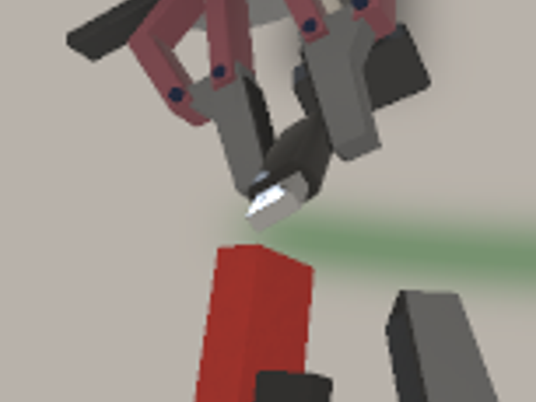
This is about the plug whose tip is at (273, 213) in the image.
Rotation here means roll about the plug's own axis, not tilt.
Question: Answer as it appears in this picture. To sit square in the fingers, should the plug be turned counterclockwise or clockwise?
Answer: clockwise
